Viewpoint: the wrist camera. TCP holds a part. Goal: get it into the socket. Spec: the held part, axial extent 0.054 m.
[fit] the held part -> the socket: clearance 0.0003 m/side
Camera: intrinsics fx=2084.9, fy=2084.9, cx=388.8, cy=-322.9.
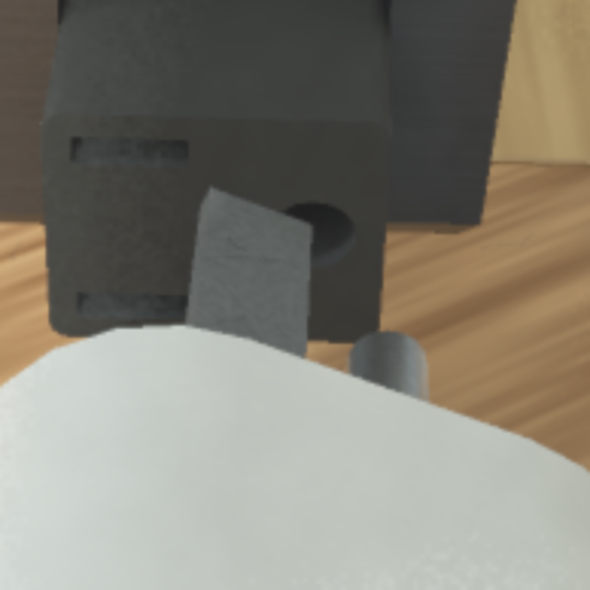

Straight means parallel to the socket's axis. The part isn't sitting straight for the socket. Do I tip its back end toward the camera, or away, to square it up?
Away

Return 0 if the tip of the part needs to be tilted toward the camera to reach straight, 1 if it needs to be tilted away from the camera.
0

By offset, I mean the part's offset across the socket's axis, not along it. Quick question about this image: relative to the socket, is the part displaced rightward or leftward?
It's displaced rightward.

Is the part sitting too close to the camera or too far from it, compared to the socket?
Too far

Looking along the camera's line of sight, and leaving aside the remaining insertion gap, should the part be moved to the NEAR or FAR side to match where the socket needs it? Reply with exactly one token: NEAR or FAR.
NEAR

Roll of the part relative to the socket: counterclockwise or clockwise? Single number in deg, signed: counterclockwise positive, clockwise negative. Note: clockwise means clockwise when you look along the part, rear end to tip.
-21

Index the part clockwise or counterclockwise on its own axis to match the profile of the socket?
Counterclockwise
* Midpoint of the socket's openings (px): (215, 233)
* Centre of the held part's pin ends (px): (295, 325)
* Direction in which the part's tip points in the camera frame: [-0.01, -0.35, 0.94]
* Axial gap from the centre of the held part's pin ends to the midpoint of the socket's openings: 5.8 mm
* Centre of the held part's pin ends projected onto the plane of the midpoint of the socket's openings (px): (297, 253)
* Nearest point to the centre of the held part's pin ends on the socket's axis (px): (210, 305)
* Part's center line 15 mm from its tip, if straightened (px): (289, 543)
